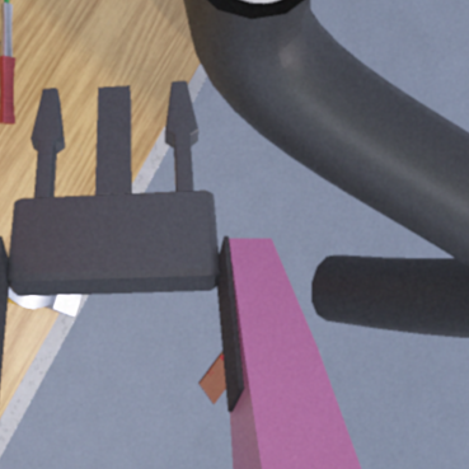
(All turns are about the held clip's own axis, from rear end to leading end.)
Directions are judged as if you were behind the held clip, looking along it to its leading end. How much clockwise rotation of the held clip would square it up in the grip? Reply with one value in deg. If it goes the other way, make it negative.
+5
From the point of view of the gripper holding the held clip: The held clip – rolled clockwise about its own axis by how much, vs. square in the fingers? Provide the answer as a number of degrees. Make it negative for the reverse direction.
-5
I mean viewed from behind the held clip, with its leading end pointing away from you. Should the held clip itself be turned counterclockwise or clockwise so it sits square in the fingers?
Clockwise
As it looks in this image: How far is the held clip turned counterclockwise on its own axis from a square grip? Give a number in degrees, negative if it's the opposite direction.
+5
